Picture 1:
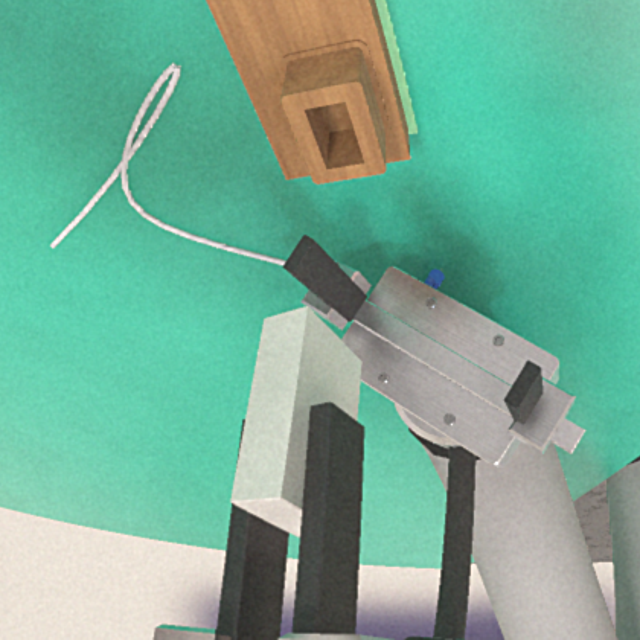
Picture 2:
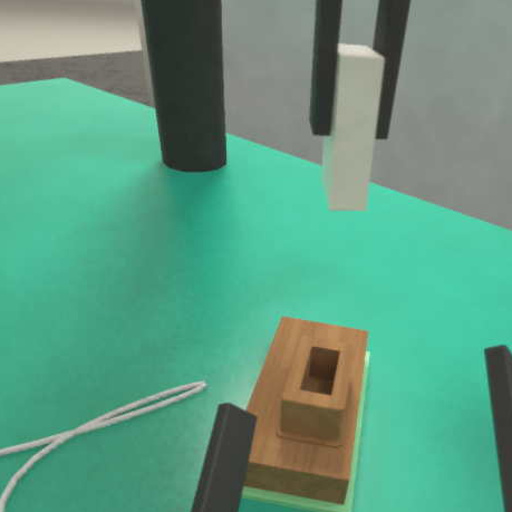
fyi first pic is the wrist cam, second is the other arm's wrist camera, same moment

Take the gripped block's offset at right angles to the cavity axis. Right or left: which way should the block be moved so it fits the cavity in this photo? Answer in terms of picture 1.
right
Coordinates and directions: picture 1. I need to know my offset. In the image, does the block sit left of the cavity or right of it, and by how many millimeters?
Left of it, 1.5 mm
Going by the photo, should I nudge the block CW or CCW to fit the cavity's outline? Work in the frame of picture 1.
Nudge it 16° CW.
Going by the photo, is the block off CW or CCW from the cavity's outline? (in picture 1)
It's off 16° CCW.
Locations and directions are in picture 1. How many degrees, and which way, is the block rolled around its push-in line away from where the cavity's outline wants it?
16° counterclockwise.
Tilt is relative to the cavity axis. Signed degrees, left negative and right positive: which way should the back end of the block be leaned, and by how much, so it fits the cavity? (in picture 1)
+2°
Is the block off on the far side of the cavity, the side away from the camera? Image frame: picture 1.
No
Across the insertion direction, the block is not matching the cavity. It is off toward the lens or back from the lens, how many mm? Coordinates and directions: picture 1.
Toward the lens, 4.4 mm.
